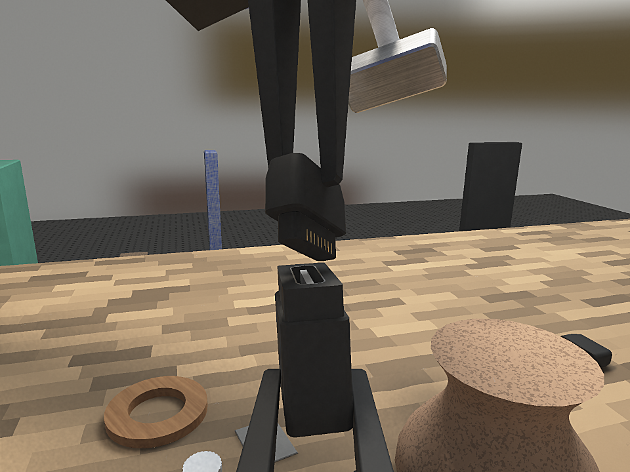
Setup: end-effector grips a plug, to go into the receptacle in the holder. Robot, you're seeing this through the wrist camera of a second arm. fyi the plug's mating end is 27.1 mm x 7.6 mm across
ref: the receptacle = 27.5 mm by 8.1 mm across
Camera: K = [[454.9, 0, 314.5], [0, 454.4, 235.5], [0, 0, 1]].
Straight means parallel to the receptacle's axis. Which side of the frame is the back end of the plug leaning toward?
Right
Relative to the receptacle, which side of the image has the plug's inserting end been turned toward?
Left
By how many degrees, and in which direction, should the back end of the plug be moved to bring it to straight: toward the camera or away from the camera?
26°, toward the camera
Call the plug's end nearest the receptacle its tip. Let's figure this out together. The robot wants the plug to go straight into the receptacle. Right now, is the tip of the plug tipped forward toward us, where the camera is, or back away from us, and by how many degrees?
Forward toward us, 26 degrees.
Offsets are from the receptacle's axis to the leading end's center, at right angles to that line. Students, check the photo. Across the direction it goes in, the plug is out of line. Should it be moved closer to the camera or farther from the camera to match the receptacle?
Farther
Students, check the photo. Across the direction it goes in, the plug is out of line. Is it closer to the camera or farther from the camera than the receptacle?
Closer
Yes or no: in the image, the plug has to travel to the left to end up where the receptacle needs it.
Yes
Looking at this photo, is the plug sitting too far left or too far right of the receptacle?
It's sitting too far right.
